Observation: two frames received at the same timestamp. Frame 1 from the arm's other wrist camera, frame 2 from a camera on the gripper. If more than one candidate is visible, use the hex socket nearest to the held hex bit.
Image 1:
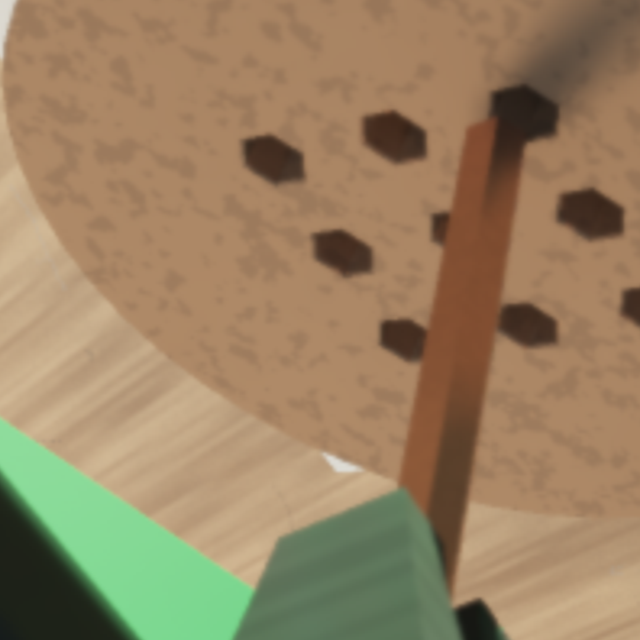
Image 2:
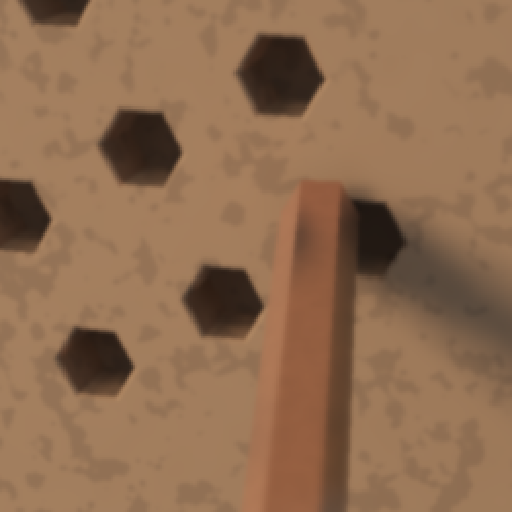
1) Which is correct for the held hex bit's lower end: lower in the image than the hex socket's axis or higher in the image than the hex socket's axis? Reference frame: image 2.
higher
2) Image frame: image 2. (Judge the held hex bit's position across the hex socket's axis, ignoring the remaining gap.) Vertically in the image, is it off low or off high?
High
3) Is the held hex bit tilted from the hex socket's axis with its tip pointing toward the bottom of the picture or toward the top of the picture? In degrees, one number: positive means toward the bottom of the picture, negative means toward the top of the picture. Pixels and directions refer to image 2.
-11
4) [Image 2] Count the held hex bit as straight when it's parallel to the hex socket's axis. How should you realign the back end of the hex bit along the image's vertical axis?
Tilt it up
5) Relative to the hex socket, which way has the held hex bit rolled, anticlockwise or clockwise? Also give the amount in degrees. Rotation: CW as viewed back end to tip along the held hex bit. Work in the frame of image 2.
0°
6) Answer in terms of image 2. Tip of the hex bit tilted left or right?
Left
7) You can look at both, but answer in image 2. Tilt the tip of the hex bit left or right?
Right
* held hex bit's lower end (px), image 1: (496, 140)
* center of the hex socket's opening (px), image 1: (524, 113)
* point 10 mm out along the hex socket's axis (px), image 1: (478, 226)
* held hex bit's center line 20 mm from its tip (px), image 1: (460, 343)
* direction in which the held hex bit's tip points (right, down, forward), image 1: [0.15, -0.66, 0.74]
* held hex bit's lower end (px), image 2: (320, 210)
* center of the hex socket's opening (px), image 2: (362, 239)
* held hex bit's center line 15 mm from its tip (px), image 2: (309, 338)
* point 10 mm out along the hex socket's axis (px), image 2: (327, 288)
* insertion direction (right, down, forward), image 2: [0.23, -0.41, 0.88]
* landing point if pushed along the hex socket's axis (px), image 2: (322, 207)
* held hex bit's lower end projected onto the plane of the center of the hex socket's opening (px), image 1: (499, 134)
